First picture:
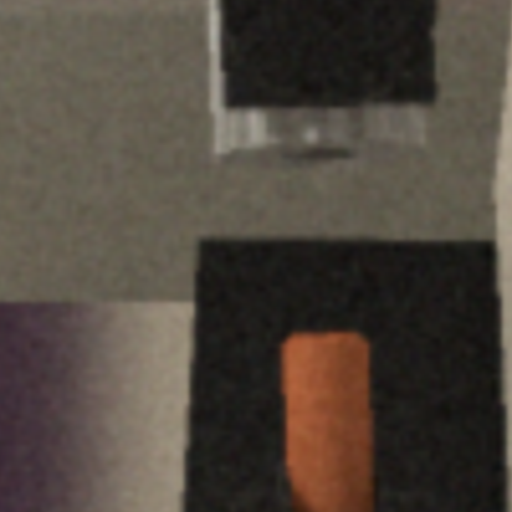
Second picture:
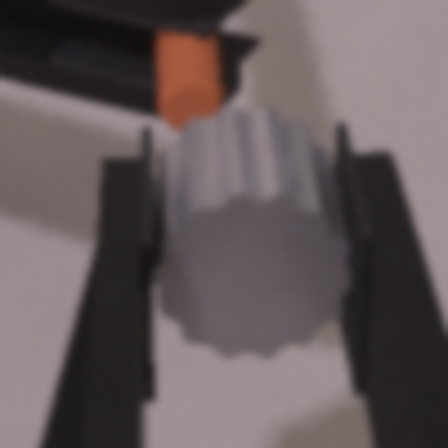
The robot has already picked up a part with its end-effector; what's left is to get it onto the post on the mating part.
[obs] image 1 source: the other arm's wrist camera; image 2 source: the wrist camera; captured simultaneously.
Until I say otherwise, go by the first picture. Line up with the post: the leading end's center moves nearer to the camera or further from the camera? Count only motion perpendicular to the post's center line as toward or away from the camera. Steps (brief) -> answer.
The first picture: leading end at (318, 155), post at (325, 335)
The second picture: leading end at (243, 185), post at (190, 108)
Let g be the gap along the axis, d the offset away from the first picture's camera, and s the offset to the right in the first picture
s ≈ 0.1 mm
In the first picture it looks 17.9 mm out along the axis: 1.0 g - 0.04 d = 17.9
In the second picture it looks 5.4 mm across the axis (right is positive): 0.99 d - 0.15 s = 5.4
Solving: g = 18.1 mm, d = 5.5 mm
So: Nearer
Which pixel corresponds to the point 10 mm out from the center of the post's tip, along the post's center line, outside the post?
(320, 231)
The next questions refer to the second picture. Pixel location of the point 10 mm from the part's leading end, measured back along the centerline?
(248, 232)
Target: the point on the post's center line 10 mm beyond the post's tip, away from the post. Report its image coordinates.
(193, 147)
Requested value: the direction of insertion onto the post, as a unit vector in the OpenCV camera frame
[0.00, -0.40, 0.92]
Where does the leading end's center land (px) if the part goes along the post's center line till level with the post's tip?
(234, 112)
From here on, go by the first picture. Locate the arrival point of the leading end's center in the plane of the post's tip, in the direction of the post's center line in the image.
(326, 337)
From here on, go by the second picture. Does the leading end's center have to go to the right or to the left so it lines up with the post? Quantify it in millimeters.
5.4 mm left
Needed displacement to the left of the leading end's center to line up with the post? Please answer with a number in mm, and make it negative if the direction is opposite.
5.4
